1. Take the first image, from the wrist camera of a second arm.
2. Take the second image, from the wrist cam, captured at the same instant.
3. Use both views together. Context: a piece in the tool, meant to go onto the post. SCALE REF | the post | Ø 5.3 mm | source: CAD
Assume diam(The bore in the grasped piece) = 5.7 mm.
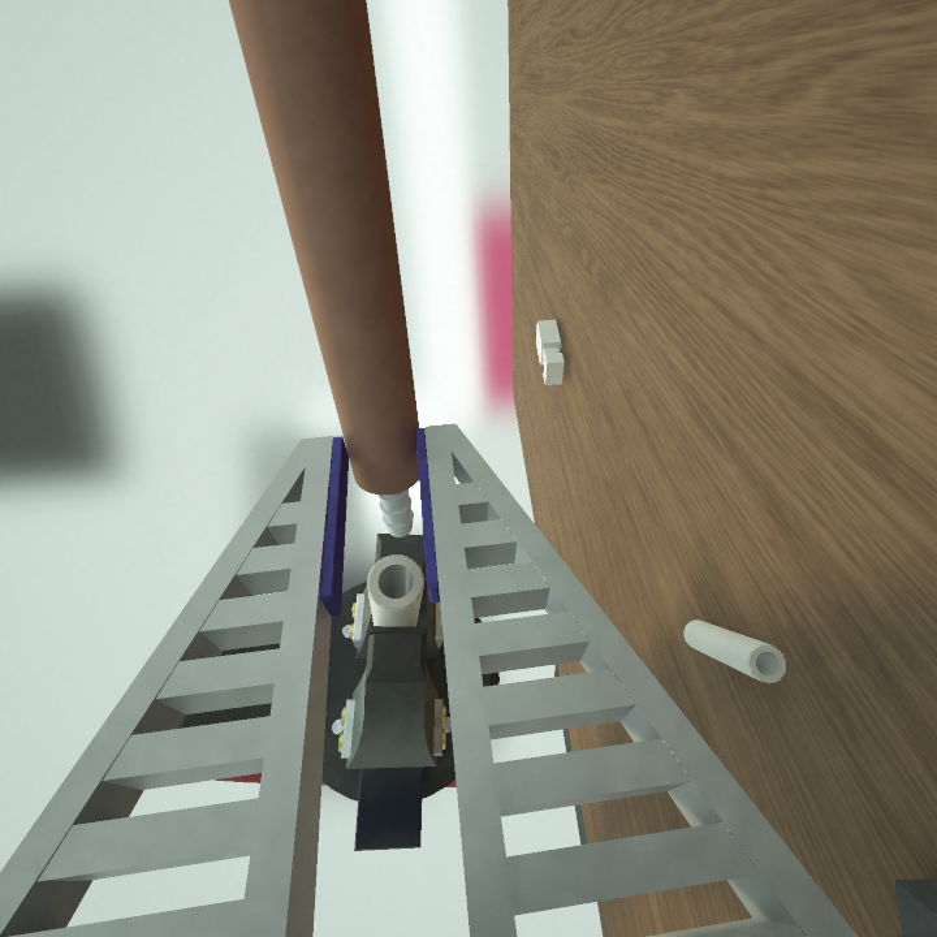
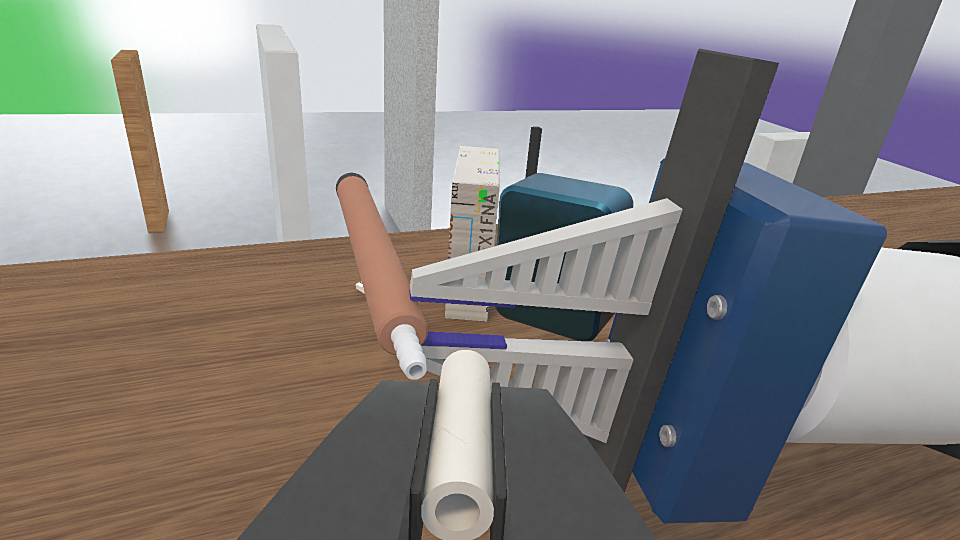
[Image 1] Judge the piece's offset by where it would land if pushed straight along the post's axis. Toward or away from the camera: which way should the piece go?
Away from the camera

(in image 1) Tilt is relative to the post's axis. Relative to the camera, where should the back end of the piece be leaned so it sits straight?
Toward the camera

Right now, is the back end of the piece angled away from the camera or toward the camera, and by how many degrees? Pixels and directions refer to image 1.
Away from the camera, 20 degrees

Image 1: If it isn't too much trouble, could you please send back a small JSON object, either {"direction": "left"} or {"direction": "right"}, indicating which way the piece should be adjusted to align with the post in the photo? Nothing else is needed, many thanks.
{"direction": "right"}

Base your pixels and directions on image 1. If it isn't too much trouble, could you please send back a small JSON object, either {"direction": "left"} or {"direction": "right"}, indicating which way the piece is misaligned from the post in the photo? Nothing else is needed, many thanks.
{"direction": "left"}

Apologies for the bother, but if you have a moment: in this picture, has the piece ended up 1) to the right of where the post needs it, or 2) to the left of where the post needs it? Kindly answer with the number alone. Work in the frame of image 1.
2

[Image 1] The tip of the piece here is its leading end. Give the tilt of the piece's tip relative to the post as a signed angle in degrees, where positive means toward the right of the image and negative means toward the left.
+4°
